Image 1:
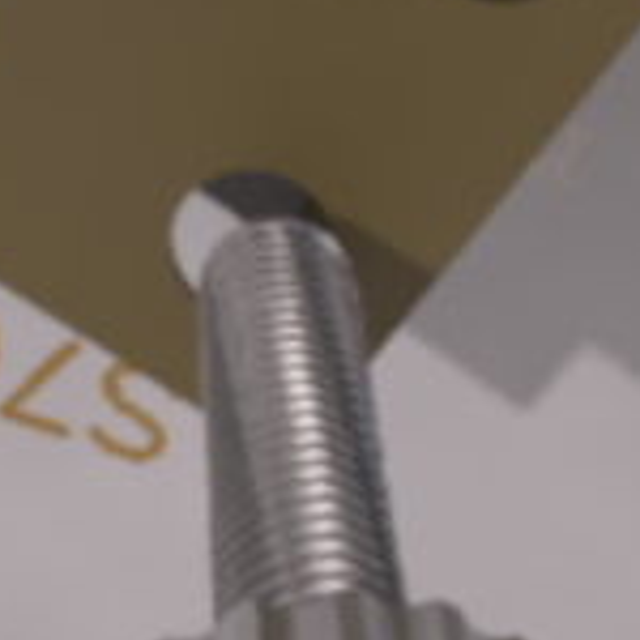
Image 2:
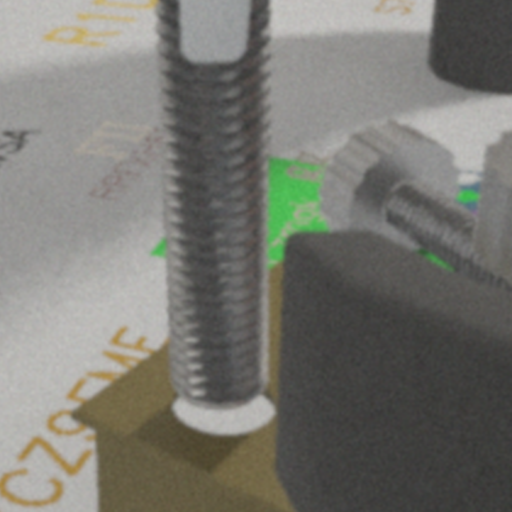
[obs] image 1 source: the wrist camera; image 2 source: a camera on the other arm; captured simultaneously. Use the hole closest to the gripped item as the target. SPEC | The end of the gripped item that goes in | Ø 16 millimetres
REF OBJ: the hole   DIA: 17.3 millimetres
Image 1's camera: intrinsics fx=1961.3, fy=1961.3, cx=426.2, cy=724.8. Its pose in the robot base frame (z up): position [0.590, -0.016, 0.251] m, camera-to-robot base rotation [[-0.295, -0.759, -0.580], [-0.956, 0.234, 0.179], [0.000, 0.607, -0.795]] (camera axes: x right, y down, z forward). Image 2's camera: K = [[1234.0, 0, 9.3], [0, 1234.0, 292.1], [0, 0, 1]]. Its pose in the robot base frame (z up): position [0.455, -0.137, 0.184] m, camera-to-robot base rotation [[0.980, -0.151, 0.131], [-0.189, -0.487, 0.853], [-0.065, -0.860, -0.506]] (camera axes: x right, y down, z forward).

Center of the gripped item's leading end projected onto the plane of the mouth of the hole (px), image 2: (217, 412)
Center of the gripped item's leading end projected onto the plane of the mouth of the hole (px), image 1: (280, 260)
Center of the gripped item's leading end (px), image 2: (218, 380)

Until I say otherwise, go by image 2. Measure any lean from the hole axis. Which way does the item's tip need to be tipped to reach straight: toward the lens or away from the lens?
Toward the lens, by 6°.

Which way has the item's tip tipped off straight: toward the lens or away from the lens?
Away from the lens, by 6°.
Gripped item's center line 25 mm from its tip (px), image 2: (216, 257)
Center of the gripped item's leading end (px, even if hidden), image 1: (276, 286)
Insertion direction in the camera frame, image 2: [0.06, 0.86, 0.51]
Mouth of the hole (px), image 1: (254, 250)

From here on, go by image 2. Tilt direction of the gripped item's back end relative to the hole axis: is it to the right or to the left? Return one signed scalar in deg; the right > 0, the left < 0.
-2

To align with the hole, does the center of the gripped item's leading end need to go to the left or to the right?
Right
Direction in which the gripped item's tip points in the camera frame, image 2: [0.11, 0.80, 0.59]
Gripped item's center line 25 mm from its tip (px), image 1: (290, 412)
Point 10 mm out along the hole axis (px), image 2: (225, 353)
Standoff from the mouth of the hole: 6.4 mm
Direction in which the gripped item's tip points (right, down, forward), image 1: [-0.11, -0.63, 0.77]
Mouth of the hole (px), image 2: (223, 403)

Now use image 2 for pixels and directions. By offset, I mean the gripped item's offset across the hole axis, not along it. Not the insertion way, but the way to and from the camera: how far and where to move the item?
2.7 mm farther from the camera

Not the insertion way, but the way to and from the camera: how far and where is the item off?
2.7 mm too close to the camera
